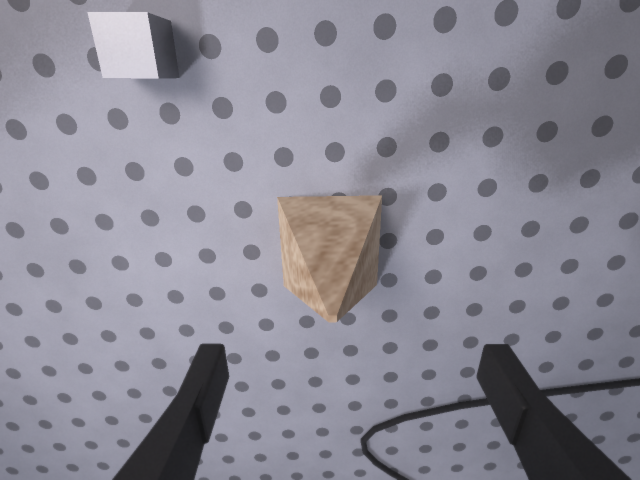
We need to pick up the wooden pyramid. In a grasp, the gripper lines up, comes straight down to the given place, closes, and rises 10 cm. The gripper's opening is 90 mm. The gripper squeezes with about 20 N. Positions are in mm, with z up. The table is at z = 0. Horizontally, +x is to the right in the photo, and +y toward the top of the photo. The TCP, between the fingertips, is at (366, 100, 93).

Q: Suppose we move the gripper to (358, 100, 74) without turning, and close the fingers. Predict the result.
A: The fingers miss it, and close on air.

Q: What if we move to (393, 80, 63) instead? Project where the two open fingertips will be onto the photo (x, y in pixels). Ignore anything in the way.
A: (306, 347) and (504, 347)

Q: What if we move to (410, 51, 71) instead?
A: (342, 406) and (534, 407)

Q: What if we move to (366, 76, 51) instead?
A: (253, 335) and (435, 335)

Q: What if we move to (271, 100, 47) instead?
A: (52, 289) and (239, 289)
